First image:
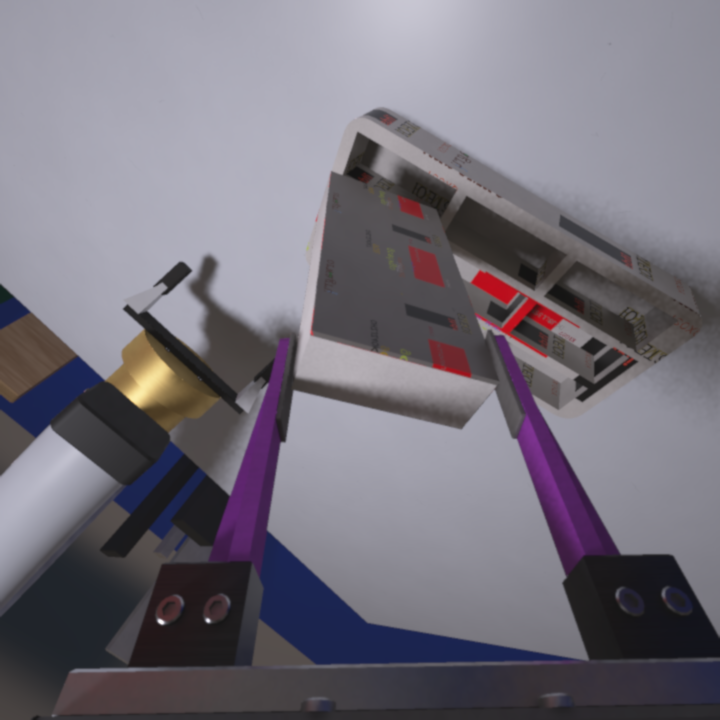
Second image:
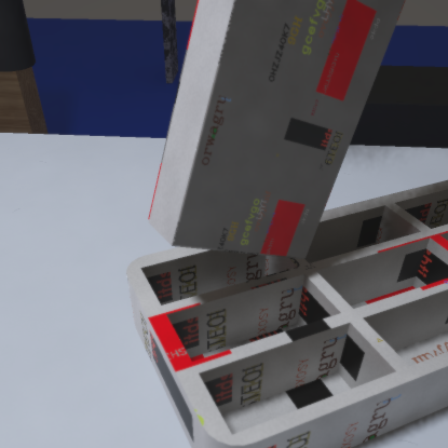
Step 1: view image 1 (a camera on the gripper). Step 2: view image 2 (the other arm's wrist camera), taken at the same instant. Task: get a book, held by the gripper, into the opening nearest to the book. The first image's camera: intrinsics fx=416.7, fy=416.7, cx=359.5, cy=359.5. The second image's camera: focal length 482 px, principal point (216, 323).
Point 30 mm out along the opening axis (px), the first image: (377, 202)
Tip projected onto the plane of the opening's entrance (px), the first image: (388, 199)
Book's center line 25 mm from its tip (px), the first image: (379, 232)
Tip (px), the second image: (229, 241)
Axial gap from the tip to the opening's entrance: 1.88 cm
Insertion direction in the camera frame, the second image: [0.00, 0.73, 0.69]

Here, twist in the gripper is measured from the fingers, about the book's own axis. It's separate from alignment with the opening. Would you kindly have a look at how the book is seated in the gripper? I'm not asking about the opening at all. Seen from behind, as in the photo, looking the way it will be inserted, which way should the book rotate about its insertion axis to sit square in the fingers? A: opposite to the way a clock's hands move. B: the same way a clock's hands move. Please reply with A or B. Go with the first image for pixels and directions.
A
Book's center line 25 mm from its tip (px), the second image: (249, 175)

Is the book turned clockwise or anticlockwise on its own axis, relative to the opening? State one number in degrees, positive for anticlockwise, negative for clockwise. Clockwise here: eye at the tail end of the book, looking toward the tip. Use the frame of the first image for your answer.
+2.1

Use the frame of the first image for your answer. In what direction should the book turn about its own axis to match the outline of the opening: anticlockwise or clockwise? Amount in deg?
2.1° clockwise
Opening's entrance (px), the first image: (396, 183)
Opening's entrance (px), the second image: (219, 267)

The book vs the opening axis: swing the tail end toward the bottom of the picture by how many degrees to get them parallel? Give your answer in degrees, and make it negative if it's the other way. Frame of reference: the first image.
-0.4
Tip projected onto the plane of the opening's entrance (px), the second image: (228, 281)
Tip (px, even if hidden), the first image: (376, 211)

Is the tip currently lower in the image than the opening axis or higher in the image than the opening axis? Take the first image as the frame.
Lower

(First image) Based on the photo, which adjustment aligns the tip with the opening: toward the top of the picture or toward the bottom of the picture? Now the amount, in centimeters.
0.90 cm up

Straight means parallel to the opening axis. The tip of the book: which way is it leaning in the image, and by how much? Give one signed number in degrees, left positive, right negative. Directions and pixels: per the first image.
23.1°

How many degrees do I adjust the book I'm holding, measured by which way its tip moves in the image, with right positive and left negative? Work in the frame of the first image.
23.1°
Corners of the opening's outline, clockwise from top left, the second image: (140, 267), (267, 235), (297, 266), (161, 305)

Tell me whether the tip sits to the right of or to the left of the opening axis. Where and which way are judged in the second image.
Right

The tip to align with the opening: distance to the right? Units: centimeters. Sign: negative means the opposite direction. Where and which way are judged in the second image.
-0.38

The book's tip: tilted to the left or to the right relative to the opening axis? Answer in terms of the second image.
Left
